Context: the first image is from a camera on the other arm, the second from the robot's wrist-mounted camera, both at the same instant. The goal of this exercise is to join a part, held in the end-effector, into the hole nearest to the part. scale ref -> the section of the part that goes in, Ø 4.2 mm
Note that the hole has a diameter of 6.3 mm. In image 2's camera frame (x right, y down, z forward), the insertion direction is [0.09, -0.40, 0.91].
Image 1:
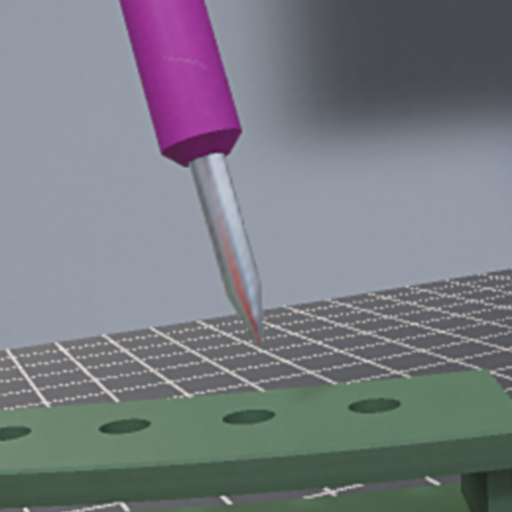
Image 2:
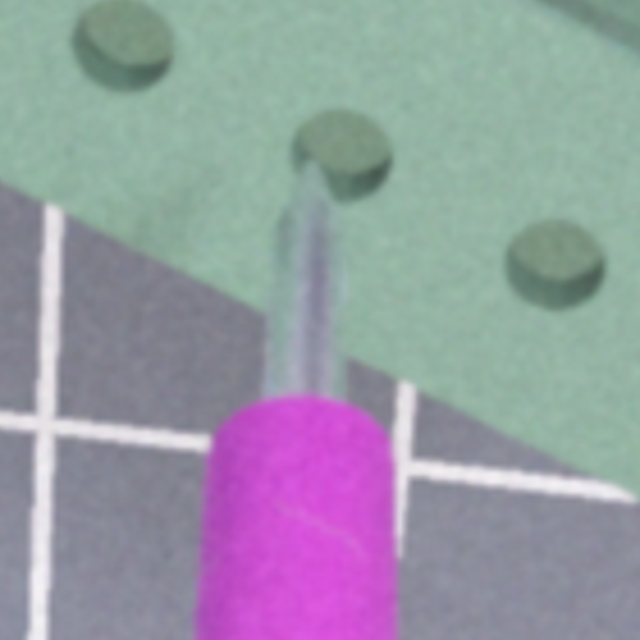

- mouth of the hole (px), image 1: [248, 416]
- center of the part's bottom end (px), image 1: [259, 344]
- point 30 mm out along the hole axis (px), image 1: [223, 159]
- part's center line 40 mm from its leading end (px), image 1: [165, 13]
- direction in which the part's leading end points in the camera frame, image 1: [0.28, 0.96, -0.09]
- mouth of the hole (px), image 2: [341, 156]
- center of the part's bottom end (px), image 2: [312, 164]
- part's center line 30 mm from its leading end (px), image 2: [298, 553]
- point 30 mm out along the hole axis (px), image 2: [277, 403]
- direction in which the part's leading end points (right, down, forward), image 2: [0.00, -0.62, 0.78]
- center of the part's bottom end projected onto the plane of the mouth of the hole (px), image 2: [330, 99]
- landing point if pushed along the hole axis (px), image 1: [267, 422]
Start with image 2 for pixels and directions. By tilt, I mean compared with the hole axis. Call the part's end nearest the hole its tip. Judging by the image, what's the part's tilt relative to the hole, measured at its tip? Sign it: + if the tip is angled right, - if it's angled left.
-8.4°
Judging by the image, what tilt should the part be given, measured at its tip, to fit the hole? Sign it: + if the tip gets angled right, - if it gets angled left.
8.4°
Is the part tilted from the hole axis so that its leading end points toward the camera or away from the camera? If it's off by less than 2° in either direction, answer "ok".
toward
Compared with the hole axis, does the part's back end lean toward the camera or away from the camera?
away
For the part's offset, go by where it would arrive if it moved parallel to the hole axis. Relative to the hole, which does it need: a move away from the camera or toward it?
away
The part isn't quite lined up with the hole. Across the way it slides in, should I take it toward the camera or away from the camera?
away
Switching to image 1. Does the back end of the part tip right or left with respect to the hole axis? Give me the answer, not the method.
left
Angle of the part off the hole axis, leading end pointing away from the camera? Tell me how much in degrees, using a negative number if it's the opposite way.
-11.2
